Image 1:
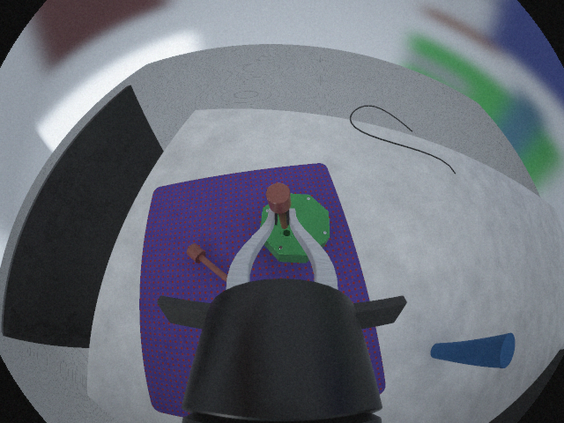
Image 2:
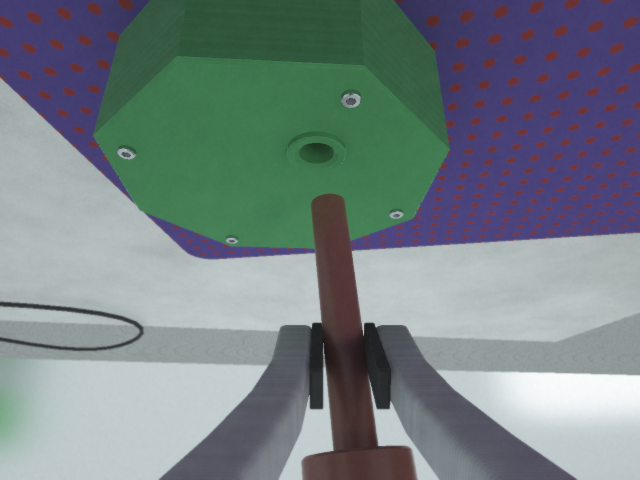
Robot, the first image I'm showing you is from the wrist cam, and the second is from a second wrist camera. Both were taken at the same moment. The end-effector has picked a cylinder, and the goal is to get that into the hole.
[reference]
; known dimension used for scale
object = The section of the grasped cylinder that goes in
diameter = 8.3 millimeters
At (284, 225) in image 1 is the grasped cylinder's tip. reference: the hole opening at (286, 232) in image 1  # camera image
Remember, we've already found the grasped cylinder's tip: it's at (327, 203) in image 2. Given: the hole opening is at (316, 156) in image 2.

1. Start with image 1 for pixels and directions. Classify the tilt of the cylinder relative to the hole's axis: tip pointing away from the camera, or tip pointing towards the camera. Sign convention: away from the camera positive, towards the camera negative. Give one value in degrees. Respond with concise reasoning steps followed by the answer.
If it were straight, the cylinder would be seen about 26° from end-on
It's seen about 22° from end-on
Its rear end leans 26 - 22 = 4° towards the camera, so its tip points away from the camera
=> 4
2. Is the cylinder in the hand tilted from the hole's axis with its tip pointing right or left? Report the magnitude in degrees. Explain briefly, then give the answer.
Tip at (284, 225)
50 mm back along its center line: (280, 206)
If it were straight, that would be at (285, 202)
The difference has a component of 4.5 px left
At about 1.08 px/mm, that's 4.5 / 1.08 = 4.2 mm
Its rear end leans asin(4.2 / 50) = 5° that way, so its tip points right
=> right, 5°
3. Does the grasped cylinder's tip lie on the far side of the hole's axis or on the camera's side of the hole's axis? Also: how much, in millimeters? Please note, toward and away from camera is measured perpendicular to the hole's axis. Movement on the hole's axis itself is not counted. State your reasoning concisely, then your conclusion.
Image 1: tip at (284, 225), hole at (286, 232)
Image 2: tip at (327, 203), hole at (316, 156)
Let g be the gap along the axis, d the offset away from image 1's camera, and s the offset to the right in image 1
s ≈ -2.9 mm
In image 1 it looks 7.9 mm out along the axis: 0.41 g + 0.91 d + 0.01 s = 7.9
In image 2 it looks 11.2 mm out along the axis: 0.81 g + 0.59 d - 0.02 s = 11.2
Solving: g = 11.0 mm, d = 3.7 mm
=> far side, 3.7 mm
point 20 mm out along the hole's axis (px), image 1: (287, 225)
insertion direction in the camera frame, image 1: [0.00, 0.50, 0.87]
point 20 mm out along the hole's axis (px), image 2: (316, 229)
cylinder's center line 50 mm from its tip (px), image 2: (353, 426)
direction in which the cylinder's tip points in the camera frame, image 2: [-0.09, -0.86, 0.50]
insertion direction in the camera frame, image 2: [0.00, -0.90, 0.43]
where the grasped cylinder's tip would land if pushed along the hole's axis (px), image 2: (327, 165)
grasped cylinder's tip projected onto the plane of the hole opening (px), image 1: (284, 229)
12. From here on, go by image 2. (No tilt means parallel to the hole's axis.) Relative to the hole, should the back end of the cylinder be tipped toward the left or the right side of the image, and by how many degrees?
Toward the left side, 5 degrees
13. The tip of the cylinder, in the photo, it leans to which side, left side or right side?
left
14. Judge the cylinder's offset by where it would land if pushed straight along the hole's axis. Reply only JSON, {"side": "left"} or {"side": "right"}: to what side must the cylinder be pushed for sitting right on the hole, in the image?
{"side": "left"}
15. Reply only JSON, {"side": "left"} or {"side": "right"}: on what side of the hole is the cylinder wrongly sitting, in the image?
{"side": "right"}
